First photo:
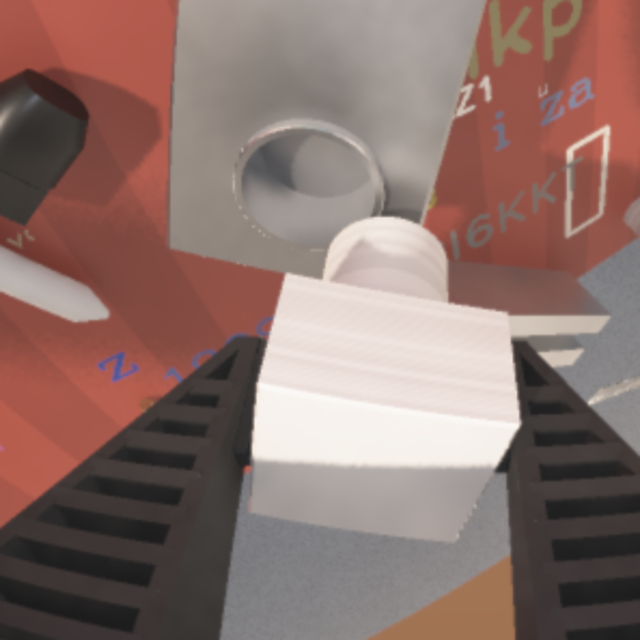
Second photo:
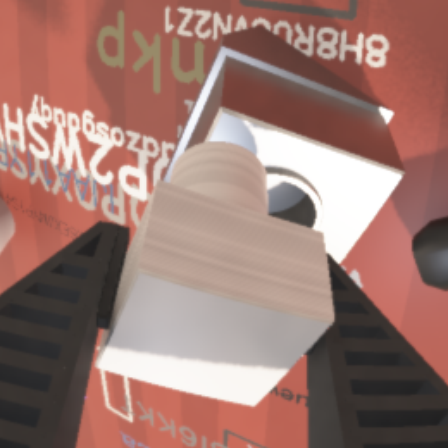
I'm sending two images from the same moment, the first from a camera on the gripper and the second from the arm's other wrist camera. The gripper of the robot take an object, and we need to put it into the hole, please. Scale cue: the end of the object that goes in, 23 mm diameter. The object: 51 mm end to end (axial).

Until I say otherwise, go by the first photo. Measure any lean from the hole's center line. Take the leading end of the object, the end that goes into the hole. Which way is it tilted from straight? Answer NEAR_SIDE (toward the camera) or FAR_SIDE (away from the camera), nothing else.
FAR_SIDE
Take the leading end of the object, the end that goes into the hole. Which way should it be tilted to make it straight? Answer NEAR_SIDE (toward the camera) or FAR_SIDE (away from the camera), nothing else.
NEAR_SIDE
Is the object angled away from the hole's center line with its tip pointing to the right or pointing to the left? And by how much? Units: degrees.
0°
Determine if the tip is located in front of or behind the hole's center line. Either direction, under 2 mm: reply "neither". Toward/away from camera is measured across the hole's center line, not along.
behind
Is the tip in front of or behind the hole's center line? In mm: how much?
10.5 mm behind
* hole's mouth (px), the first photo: (307, 193)
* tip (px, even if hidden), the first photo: (387, 258)
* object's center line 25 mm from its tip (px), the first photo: (379, 352)
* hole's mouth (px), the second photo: (268, 217)
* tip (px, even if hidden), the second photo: (219, 174)
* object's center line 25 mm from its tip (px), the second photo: (213, 249)
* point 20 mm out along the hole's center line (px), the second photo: (270, 272)
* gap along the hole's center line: 2.6 mm
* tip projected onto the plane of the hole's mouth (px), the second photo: (220, 168)
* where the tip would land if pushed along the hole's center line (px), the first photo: (388, 250)
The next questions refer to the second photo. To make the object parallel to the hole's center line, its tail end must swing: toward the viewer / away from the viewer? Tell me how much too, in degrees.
2° toward
